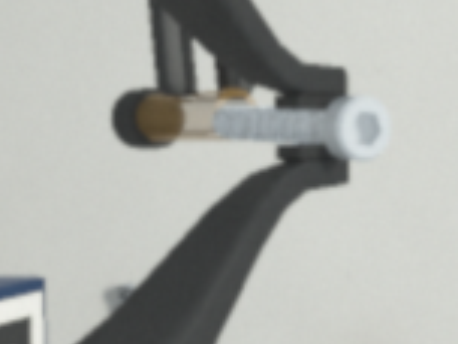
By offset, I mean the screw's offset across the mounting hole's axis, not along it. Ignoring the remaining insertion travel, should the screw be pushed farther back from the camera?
Yes.

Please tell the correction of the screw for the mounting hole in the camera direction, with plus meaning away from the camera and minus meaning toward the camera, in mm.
+2.7 mm

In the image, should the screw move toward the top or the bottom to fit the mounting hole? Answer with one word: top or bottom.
top

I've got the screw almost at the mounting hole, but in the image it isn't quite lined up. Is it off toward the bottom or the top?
bottom

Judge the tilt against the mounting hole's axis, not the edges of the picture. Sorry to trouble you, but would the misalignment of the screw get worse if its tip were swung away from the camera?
Yes

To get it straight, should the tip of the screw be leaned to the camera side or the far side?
Lean it 6° to the camera side.

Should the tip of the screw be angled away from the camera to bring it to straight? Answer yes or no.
no

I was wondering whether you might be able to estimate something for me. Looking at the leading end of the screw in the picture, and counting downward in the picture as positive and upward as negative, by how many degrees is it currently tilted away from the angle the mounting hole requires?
-2°
